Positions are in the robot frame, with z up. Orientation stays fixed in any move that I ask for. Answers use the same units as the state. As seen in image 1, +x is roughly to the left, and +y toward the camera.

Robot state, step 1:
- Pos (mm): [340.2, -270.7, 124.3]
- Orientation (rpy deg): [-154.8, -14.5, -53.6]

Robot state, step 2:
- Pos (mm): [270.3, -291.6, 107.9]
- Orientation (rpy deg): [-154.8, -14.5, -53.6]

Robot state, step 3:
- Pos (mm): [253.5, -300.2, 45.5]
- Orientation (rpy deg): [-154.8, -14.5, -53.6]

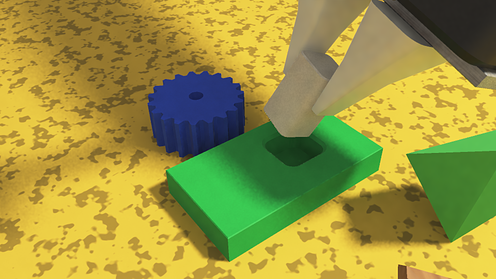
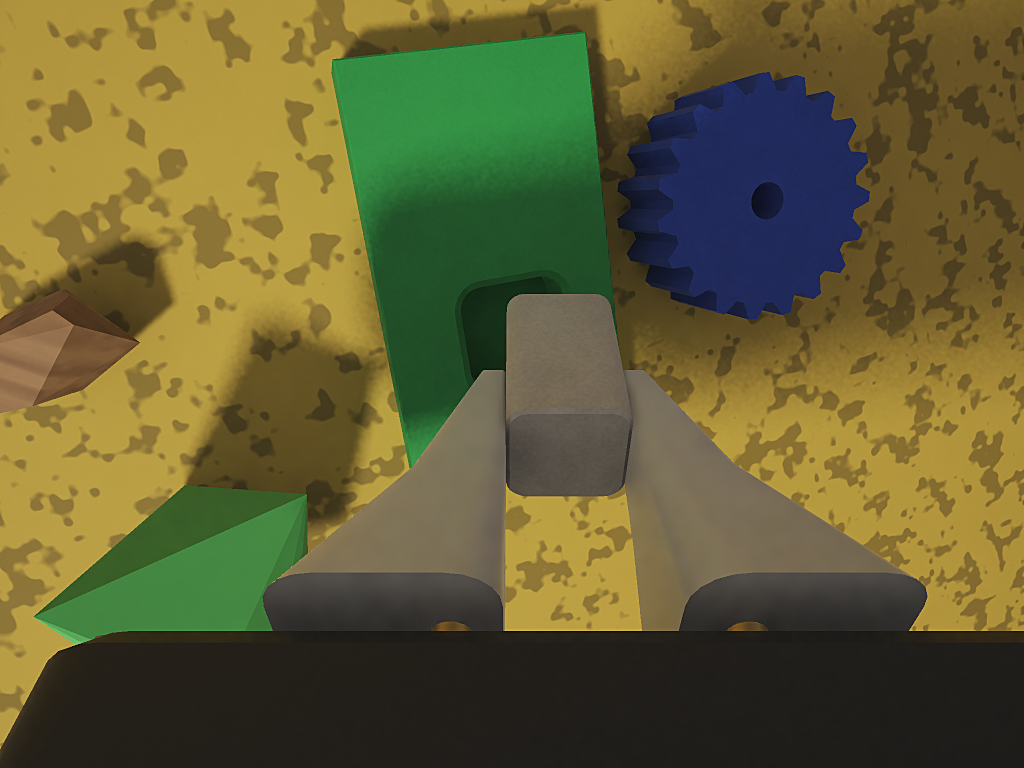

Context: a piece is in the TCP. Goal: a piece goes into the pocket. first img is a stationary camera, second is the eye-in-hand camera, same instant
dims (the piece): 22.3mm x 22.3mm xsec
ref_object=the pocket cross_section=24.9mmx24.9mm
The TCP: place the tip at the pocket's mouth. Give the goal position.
[248.7, -296.8, 33.6]
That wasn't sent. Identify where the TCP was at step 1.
[340.2, -270.7, 124.3]
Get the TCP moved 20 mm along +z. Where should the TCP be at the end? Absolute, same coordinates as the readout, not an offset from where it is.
[253.5, -300.2, 65.5]
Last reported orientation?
[-154.8, -14.5, -53.6]
